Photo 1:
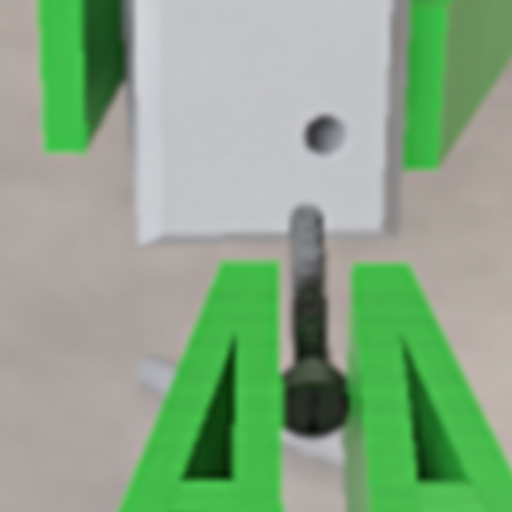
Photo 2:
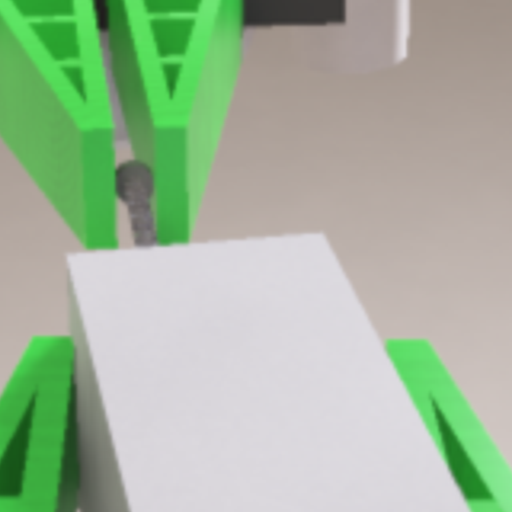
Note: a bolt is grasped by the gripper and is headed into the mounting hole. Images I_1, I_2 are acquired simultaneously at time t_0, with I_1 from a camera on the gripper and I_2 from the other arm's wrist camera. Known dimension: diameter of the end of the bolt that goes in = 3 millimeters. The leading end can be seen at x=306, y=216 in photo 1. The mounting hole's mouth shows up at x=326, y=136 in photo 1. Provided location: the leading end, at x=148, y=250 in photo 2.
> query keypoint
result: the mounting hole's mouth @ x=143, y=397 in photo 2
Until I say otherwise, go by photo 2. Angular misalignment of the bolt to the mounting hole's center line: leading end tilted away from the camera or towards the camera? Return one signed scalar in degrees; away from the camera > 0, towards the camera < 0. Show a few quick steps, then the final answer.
Leading end at x=148, y=250
20 mm back along its center line: x=136, y=196
If it were straight, that would be at x=122, y=176
The difference has a component of 22.5 px away from the camera
At about 6.55 px/mm, that's 22.5 / 6.55 = 3.4 mm
Its back end leans asin(3.4 / 20) = 10° that way, so its leading end points towards the camera
So: -10
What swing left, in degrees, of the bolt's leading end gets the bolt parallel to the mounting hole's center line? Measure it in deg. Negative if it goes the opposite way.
-3
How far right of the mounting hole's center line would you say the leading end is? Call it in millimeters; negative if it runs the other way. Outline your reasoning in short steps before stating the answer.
Leading end at x=148, y=250, mounting hole at x=143, y=397
Gap along the axis ≈ 26.3 mm
Pushed straight in, it lands at x=188, y=370
Its miss has a component of 50.7 px right
Scale that way ≈ 9.06 px/mm
Offset = 50.7 / 9.06 = 5.6 mm
So: 5.6
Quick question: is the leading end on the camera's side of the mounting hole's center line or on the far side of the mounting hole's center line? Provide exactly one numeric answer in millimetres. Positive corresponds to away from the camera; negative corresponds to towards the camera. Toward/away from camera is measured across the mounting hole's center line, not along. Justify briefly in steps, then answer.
Photo 2: leading end at x=148, y=250, mounting hole at x=143, y=397
Photo 1: leading end at x=306, y=216, mounting hole at x=326, y=136
Let g be the gap along the axis, d the offset away from photo 2's camera, and s the offset to the right in photo 2
s ≈ 5.6 mm
In photo 2 it looks 17.3 mm out along the axis: 0.6 g - 0.8 d + 0.02 s = 17.3
In photo 1 it looks 6.0 mm out along the axis: 0.38 g + 0.78 d - 0.5 s = 6.0
Solving: g = 26.5 mm, d = -1.6 mm
So: -1.6
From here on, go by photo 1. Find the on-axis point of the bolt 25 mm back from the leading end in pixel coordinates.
x=312, y=392
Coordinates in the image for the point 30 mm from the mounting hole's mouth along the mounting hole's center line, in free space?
x=368, y=264
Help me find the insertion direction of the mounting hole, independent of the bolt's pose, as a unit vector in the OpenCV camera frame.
[-0.10, -0.47, 0.88]
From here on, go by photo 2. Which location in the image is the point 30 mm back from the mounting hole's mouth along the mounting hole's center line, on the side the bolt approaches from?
x=104, y=260
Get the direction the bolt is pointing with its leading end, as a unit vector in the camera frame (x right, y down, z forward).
[0.12, 0.46, -0.88]
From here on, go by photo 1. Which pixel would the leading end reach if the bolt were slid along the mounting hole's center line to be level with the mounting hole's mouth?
x=276, y=109
